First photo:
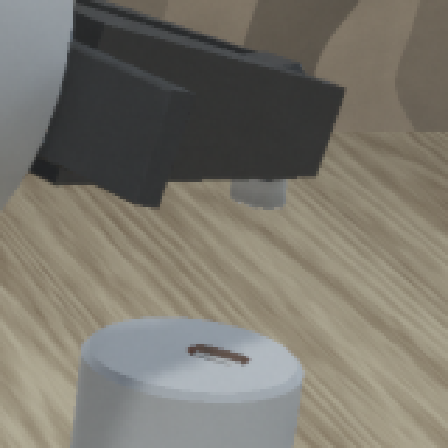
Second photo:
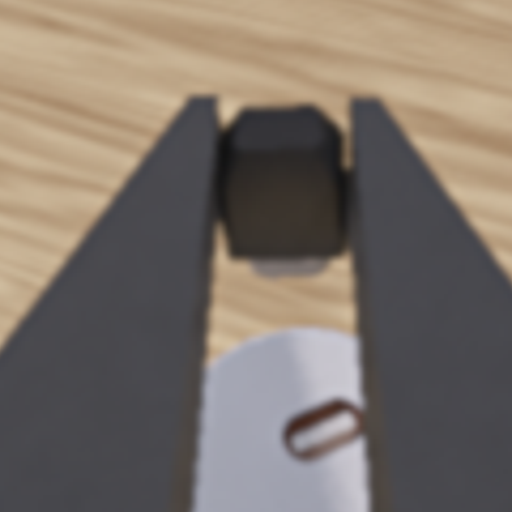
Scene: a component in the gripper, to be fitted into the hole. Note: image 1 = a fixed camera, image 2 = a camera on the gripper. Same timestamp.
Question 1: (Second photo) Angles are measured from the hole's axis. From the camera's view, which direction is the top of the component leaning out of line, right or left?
Left
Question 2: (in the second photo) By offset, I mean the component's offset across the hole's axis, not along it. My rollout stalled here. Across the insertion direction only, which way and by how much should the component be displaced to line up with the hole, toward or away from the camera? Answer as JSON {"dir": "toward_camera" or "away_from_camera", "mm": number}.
{"dir": "toward_camera", "mm": 9.3}
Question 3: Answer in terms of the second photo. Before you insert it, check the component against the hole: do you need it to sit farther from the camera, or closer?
Closer
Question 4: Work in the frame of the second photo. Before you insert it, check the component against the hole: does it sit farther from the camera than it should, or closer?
Farther
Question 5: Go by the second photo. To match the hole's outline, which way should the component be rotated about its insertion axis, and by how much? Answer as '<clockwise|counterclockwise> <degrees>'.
counterclockwise 25
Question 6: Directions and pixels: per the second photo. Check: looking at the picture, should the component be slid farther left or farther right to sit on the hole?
Farther right
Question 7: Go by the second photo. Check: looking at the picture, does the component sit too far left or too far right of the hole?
Too far left
